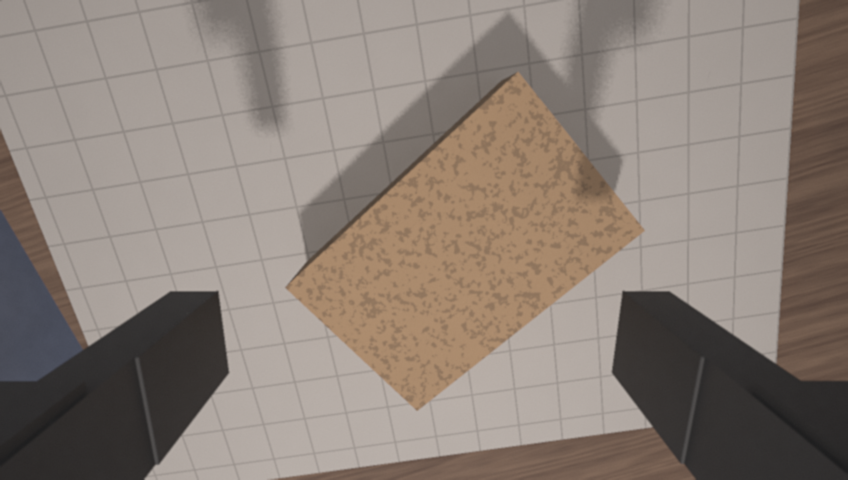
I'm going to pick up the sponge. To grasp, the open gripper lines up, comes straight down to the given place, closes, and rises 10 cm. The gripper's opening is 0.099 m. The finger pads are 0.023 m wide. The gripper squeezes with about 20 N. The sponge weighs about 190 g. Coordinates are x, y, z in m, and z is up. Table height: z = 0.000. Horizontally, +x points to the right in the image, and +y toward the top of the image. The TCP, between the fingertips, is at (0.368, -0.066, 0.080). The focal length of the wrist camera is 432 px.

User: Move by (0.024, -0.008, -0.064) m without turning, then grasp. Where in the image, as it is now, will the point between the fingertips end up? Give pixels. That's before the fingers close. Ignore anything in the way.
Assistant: (482, 276)

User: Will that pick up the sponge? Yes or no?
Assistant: No
